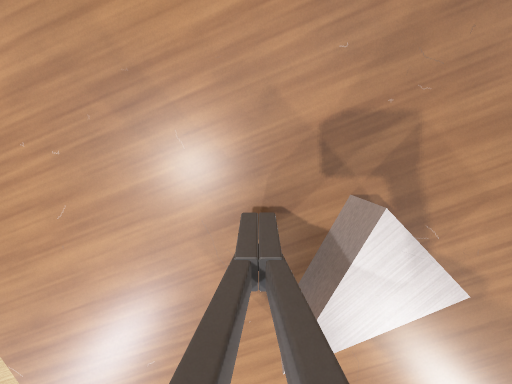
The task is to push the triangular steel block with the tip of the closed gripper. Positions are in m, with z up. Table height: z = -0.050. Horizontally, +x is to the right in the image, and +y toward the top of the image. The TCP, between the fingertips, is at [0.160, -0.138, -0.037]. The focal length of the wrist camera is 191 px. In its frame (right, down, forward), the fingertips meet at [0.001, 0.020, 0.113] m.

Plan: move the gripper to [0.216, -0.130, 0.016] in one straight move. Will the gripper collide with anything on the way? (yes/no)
no
